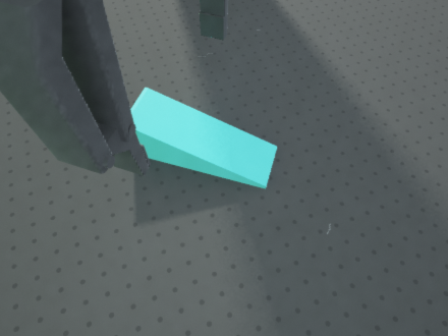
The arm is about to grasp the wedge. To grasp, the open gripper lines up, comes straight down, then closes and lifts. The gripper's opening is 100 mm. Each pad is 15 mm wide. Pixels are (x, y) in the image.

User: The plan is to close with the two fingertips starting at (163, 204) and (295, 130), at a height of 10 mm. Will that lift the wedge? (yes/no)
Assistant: no
